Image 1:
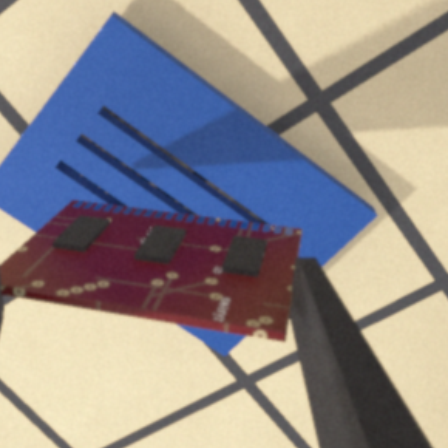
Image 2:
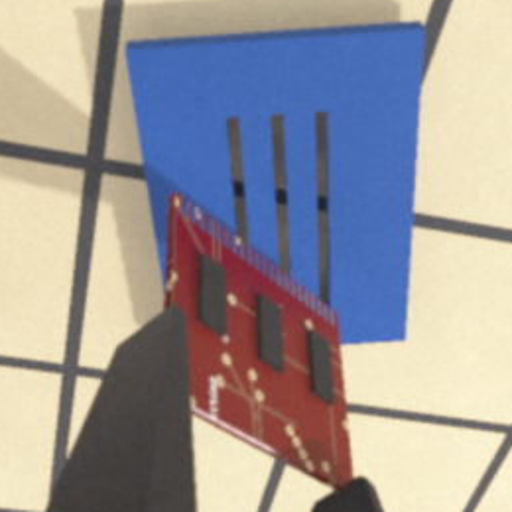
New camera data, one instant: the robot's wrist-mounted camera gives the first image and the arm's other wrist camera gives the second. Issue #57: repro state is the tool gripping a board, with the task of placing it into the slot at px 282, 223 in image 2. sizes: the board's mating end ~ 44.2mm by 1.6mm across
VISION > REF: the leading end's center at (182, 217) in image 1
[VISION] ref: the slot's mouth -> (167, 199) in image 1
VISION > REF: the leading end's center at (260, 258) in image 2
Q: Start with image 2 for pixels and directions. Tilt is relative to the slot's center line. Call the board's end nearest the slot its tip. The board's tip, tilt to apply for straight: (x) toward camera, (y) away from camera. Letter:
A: y

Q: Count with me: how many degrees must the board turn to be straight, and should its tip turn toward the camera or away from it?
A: 15 degrees, away from the camera.

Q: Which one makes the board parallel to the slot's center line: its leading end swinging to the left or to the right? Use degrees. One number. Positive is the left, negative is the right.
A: +1

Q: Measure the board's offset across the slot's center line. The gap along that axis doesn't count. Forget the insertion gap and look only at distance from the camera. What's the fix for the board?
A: Move it away from the camera.

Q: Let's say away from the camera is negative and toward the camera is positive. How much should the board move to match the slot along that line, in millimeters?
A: -1.1 mm

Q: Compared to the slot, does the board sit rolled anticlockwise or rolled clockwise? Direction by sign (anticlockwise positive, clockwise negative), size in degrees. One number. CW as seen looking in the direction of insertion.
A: +37

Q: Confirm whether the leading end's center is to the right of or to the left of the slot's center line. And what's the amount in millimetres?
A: 4.5 mm left

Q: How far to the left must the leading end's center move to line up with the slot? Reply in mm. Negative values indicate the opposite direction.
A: -4.5
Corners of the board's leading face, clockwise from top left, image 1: (74, 199), (300, 227), (299, 236), (74, 207)
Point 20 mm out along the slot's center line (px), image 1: (161, 253)
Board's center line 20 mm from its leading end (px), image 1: (156, 259)
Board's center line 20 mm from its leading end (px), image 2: (263, 353)
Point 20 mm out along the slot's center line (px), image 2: (288, 289)
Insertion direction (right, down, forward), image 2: [-0.03, -0.63, 0.78]
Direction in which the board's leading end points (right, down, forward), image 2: [-0.03, -0.80, 0.60]
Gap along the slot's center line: 12.0 mm
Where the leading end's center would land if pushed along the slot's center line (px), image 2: (258, 220)
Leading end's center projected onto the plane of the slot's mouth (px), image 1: (184, 187)

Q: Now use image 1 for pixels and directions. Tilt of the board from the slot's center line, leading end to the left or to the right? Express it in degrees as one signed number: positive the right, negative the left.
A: +12
